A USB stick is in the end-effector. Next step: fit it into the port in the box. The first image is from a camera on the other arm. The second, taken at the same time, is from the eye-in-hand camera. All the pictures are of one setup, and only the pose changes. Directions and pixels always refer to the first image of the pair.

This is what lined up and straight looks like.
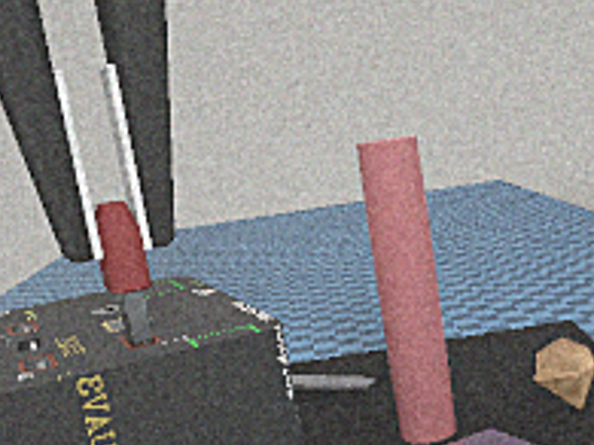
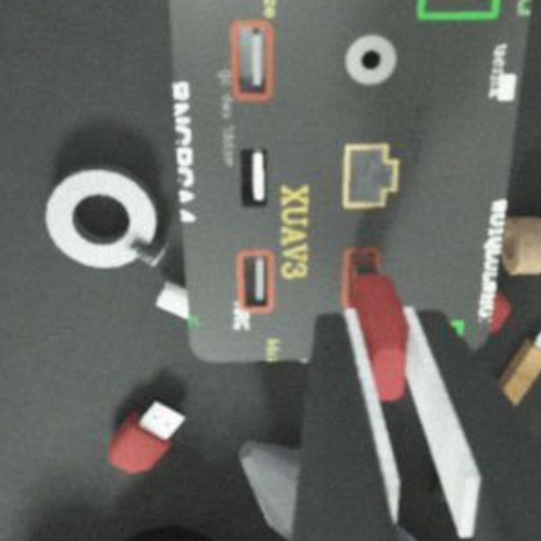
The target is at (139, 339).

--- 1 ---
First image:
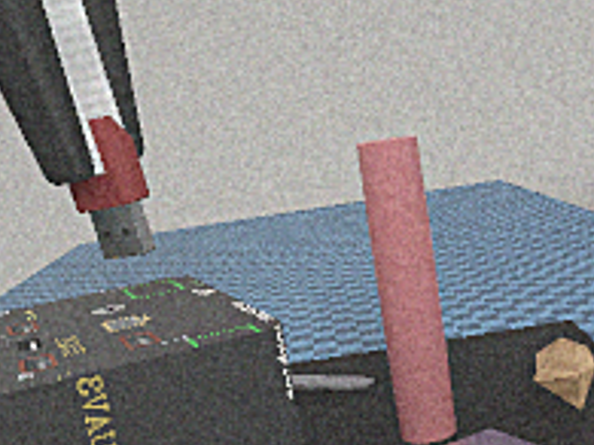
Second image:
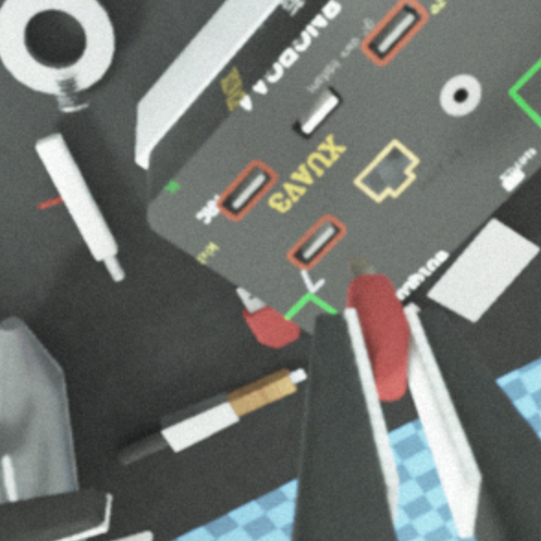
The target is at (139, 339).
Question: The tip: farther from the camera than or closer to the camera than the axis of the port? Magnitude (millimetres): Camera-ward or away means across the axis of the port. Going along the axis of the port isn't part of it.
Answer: 4.5 mm farther
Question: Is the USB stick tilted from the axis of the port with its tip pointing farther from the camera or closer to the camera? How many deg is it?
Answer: 1 degree farther
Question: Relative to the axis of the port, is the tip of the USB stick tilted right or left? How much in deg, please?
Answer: 6 degrees right

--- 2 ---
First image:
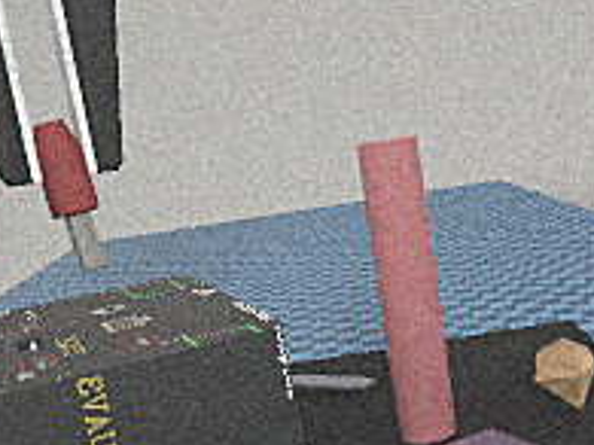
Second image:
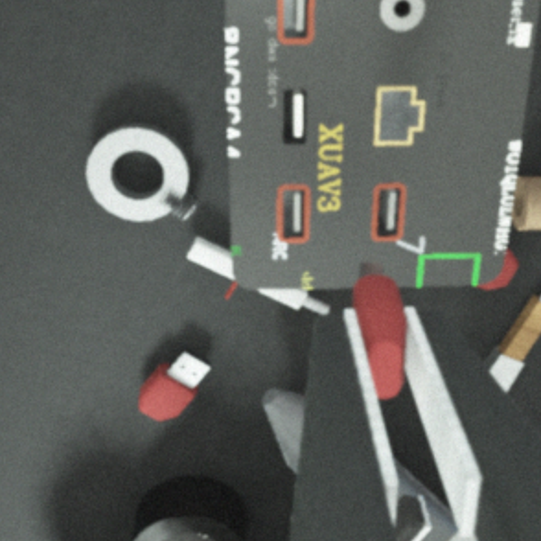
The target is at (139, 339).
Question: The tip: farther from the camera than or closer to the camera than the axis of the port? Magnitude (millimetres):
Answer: 9.1 mm closer
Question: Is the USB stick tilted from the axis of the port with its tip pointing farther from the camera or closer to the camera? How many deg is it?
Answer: 4 degrees closer
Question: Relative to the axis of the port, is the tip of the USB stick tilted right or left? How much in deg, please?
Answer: 5 degrees right

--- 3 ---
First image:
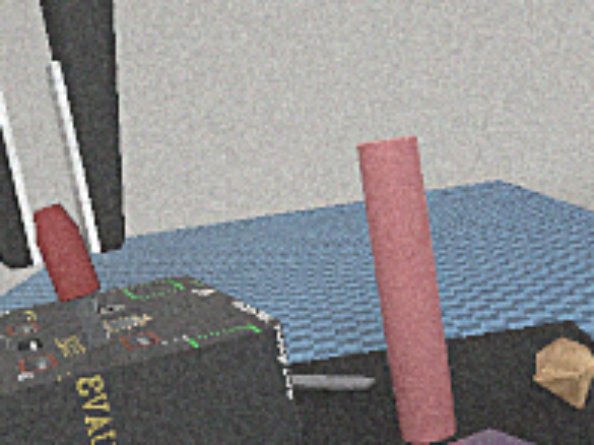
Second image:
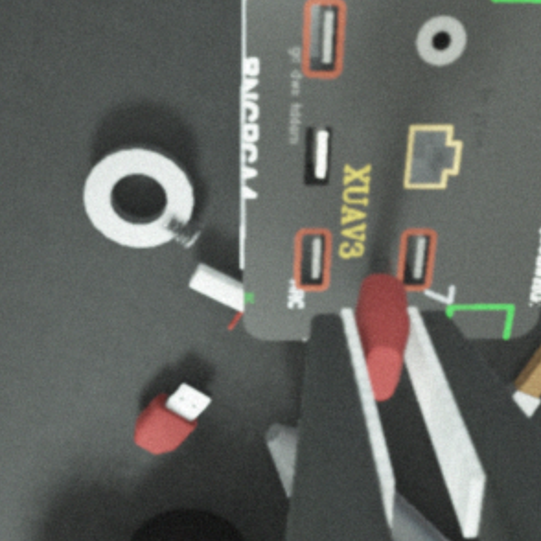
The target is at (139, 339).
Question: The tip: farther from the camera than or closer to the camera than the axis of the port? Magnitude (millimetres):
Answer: 4.9 mm closer
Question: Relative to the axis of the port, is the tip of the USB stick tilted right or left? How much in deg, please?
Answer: 9 degrees right
